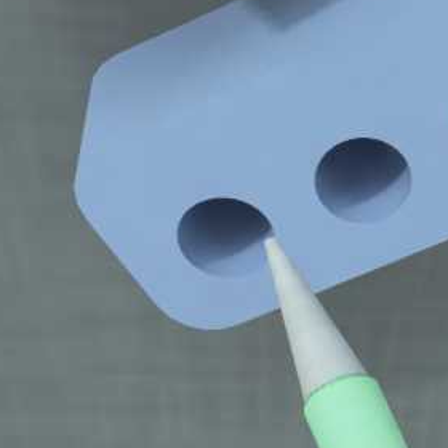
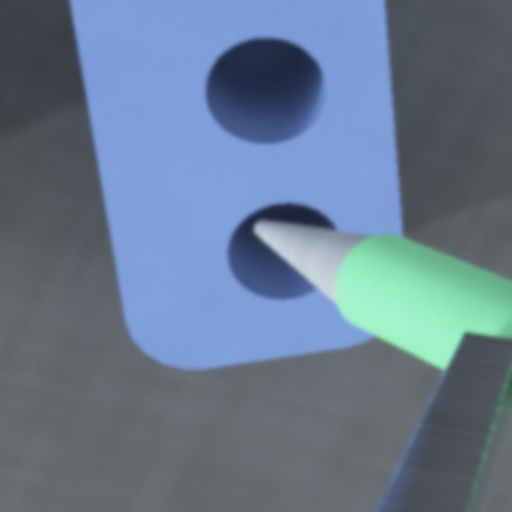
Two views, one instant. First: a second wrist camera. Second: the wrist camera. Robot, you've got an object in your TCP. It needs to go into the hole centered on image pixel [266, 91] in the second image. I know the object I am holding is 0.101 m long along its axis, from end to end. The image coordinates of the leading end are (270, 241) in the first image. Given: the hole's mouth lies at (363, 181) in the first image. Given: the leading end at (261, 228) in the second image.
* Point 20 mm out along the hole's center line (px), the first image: (374, 251)
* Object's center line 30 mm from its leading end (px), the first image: (340, 396)
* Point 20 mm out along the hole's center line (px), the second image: (273, 146)
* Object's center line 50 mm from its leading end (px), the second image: (470, 321)
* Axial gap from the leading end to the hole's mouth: 11 mm
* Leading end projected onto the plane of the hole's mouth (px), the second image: (258, 196)
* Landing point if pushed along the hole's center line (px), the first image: (268, 205)
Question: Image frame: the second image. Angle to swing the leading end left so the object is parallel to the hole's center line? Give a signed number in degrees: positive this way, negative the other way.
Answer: -26.3
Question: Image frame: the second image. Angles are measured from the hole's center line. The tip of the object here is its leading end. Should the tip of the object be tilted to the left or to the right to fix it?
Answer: The tip should be tilted to the right.
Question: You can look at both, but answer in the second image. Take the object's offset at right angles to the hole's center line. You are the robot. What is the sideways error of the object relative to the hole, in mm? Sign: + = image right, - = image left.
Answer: -3 mm
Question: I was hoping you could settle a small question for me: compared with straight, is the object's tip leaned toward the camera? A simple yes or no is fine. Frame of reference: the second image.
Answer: No
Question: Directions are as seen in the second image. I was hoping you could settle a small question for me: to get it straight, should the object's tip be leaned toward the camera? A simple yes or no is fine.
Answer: Yes
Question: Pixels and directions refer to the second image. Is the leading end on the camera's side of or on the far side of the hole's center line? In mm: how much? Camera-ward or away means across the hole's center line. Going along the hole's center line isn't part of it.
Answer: Far side, 17 mm
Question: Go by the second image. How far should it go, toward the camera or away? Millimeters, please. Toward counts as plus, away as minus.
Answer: +17 mm
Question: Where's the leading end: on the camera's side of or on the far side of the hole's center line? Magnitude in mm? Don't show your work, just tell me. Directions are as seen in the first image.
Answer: Far side, 4 mm
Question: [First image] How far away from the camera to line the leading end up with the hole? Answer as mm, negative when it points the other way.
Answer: -4
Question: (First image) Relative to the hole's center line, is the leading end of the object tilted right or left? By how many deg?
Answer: Left, 16.6°
